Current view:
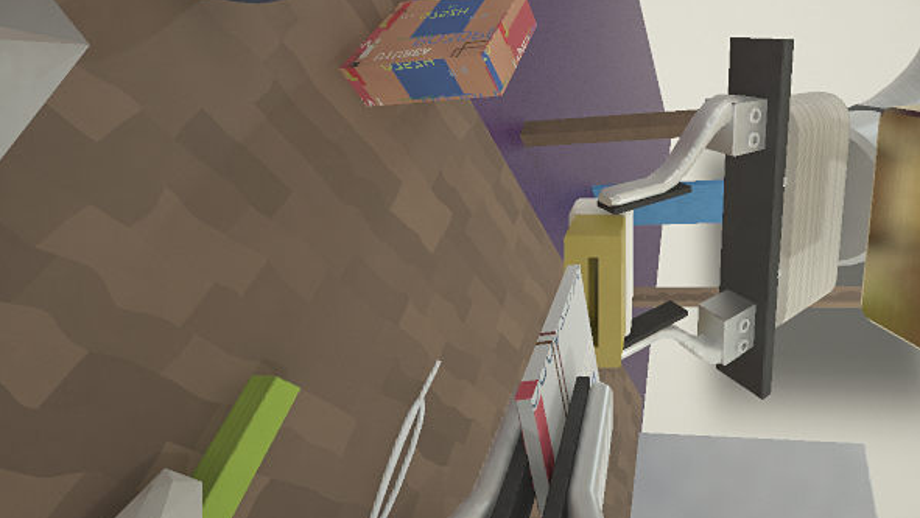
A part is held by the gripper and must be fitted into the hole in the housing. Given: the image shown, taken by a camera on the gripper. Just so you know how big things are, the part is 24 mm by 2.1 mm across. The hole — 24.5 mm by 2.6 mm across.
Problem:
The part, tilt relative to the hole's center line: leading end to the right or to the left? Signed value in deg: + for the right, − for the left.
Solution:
0
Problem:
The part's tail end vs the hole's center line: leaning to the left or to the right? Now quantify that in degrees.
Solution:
0°
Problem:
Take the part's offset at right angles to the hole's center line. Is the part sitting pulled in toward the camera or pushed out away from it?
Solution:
Pulled in toward the camera, 15.9 mm.
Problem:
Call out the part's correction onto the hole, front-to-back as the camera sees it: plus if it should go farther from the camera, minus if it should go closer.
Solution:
+15.9 mm
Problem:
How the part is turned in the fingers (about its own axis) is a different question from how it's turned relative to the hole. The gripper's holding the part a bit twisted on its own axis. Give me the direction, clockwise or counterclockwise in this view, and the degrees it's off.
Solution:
Counterclockwise, 9°
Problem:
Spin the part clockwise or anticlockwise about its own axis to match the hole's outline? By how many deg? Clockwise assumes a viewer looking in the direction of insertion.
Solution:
9° clockwise
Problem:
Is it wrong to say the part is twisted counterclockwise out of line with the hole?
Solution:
No
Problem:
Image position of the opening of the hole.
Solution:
[593, 303]
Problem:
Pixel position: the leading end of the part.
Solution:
[584, 326]
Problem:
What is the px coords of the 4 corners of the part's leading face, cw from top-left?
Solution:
[567, 265], [579, 263], [600, 384], [589, 385]
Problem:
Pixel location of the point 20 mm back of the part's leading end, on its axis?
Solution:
[562, 410]
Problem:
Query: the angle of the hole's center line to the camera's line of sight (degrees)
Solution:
32
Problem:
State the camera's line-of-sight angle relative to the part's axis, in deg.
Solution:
34
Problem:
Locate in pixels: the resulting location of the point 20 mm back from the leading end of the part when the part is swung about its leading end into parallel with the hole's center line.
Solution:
[562, 410]
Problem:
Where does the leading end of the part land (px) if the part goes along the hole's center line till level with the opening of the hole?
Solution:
[605, 245]
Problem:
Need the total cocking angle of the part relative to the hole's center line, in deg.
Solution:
0
